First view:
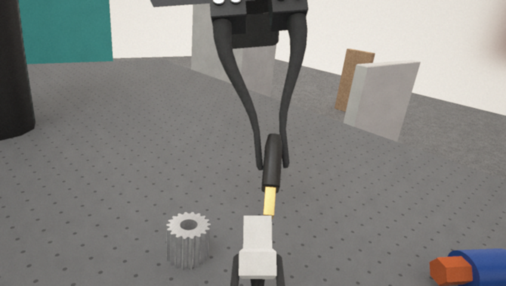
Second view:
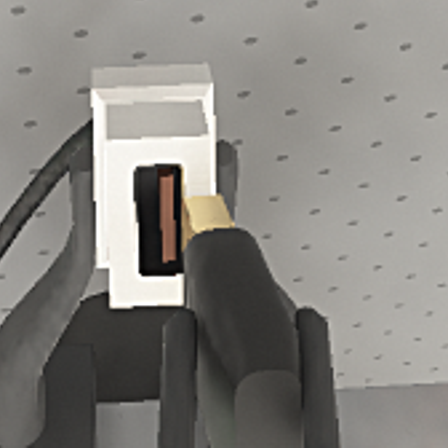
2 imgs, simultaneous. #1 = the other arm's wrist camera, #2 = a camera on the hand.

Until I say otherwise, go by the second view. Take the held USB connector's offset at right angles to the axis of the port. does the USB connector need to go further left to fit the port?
yes
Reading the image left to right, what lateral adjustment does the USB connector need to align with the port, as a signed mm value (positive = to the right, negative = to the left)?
-4.2 mm
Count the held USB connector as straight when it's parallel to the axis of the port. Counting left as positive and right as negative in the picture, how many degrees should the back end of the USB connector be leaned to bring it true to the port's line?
5°
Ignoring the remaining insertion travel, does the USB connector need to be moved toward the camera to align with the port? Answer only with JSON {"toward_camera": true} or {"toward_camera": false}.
{"toward_camera": true}
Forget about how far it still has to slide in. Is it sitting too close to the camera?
No
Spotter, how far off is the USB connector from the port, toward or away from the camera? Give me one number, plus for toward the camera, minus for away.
-3.4 mm
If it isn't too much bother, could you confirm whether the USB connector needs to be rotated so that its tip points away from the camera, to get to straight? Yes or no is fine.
Yes
